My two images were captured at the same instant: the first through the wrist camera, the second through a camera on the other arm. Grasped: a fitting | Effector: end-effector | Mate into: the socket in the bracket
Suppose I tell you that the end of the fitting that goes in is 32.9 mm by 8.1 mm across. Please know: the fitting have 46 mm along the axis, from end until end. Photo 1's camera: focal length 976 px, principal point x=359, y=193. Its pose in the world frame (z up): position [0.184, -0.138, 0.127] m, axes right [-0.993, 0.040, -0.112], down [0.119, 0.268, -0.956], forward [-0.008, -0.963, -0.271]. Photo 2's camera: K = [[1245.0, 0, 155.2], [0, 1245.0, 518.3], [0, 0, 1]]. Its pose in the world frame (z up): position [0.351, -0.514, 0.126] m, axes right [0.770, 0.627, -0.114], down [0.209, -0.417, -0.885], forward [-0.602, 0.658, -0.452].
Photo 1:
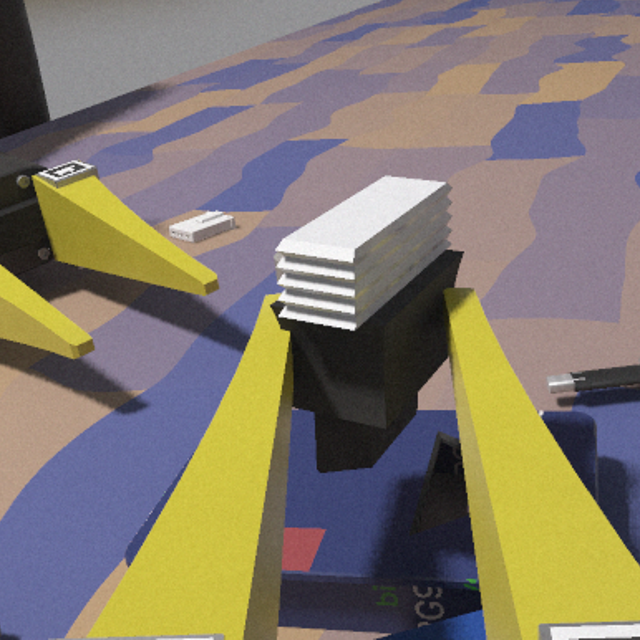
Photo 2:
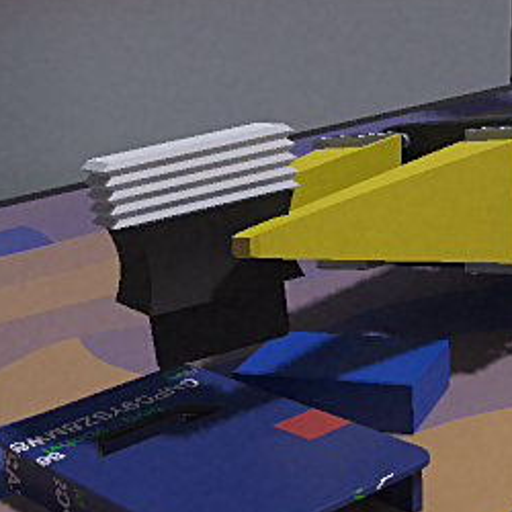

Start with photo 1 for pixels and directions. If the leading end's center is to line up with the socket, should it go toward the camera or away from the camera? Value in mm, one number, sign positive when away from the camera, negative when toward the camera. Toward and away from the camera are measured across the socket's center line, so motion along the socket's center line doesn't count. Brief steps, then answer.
Photo 1: leading end at x=376, y=435, socket at x=451, y=479
Photo 2: leading end at x=218, y=349, socket at x=152, y=425
Let g be the gap along the axis, d the offset away from photo 1's camera, and s the offset to the right in photo 1
s ≈ -13.8 mm
In photo 1 it looks 9.0 mm out along the axis: 0.84 g + 0.54 d + 0.02 s = 9.0
In photo 2 it looks 15.1 mm out along the axis: 0.92 g - 0.28 d + 0.27 s = 15.1
Solving: g = 17.4 mm, d = -9.9 mm
Answer: 9.9
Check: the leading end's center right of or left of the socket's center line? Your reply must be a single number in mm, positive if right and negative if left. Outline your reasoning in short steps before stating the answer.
Leading end at x=376, y=435, socket at x=451, y=479
Gap along the axis ≈ 17.4 mm
Pushed straight in, it lands at x=386, y=514
Its miss has a component of 68.7 px left
Scale that way ≈ 4.99 px/mm
Offset = 68.7 / 4.99 = 13.8 mm
Answer: -13.8
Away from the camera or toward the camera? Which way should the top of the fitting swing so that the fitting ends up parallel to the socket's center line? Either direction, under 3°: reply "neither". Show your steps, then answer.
Leading end at x=376, y=435
30 mm back along its center line: x=373, y=290
If it were straight, that would be at x=358, y=290
The difference has a component of 1.2 px toward the camera
At about 2.01 px/mm, that's 1.2 / 2.01 = 0.6 mm
Its top leans asin(0.6 / 30) = 1° that way, so its leading end points away from the camera
Answer: neither
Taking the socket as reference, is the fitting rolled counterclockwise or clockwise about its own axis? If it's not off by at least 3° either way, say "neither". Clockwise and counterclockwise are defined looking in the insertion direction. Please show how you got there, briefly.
Across its leading end, its midline runs from x=358, y=431 to x=394, y=440
Matched to the socket, that would run from x=356, y=433 to x=396, y=437
So it's rolled about 13° clockwise
Answer: Clockwise
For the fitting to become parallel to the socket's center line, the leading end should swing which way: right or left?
Right
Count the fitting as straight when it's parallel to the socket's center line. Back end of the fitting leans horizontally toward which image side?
Right
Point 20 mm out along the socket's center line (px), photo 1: x=442, y=391
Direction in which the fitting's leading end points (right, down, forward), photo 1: [0.02, 0.96, 0.29]
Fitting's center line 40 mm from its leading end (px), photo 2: x=190, y=169
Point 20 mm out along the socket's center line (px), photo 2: x=142, y=344
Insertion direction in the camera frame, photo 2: [0.11, 0.88, 0.45]
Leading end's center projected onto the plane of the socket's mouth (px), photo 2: x=225, y=420
